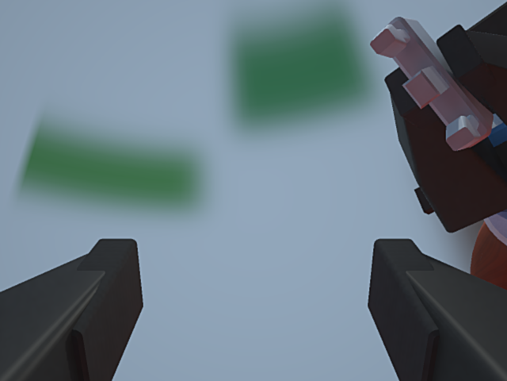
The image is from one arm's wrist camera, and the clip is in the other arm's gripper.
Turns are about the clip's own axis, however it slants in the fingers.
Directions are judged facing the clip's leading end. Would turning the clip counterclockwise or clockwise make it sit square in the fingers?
Clockwise
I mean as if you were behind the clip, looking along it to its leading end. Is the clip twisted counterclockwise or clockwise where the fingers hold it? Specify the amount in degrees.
Clockwise, 4.2°
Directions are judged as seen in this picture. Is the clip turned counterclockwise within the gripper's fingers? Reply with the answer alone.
Yes
